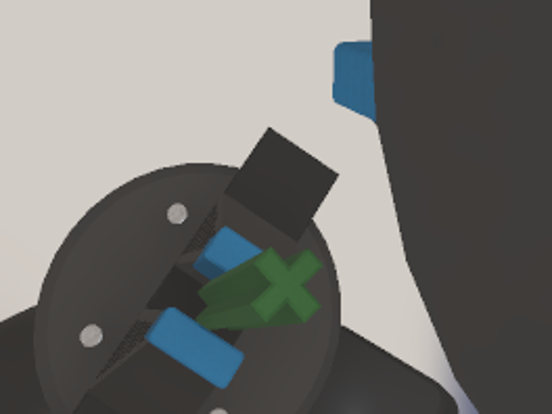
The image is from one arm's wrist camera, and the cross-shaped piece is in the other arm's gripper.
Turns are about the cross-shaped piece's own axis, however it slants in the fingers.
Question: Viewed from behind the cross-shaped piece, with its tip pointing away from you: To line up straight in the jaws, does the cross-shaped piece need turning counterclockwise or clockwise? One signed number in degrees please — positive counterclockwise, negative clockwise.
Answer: -15
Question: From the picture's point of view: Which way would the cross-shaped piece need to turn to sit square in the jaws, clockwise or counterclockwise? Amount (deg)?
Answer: Counterclockwise, 15°
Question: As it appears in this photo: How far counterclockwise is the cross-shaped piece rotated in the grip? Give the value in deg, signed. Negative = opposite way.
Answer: -15
